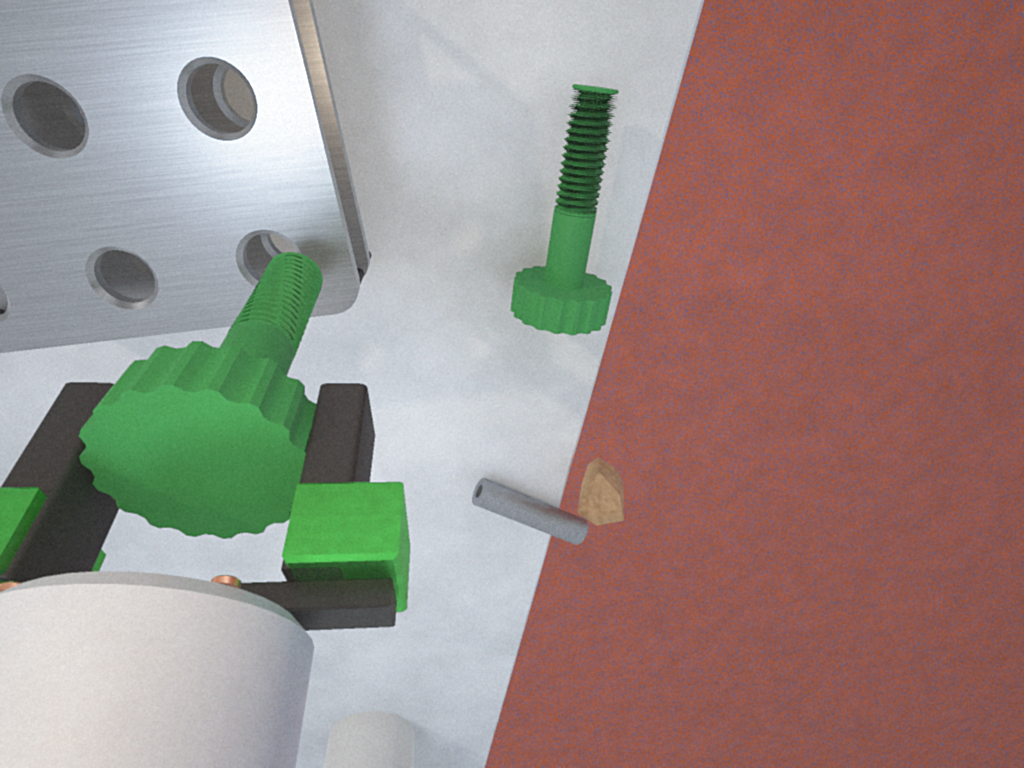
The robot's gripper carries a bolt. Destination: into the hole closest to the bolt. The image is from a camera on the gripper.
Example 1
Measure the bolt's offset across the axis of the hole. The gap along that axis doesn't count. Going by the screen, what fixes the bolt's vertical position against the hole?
Bring it higher

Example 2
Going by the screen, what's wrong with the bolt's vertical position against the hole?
It's low

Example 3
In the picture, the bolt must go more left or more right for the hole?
More left

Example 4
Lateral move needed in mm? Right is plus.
-12.8 mm

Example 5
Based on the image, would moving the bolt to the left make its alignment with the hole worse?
No

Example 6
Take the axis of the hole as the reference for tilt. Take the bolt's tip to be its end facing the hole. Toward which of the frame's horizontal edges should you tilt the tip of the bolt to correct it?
Toward the bottom edge

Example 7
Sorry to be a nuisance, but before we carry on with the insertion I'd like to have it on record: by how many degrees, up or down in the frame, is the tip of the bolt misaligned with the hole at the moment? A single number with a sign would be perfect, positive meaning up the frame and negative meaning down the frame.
+5°

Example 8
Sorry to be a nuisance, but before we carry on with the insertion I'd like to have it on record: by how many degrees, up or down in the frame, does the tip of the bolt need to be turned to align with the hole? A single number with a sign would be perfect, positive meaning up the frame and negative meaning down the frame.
-5°
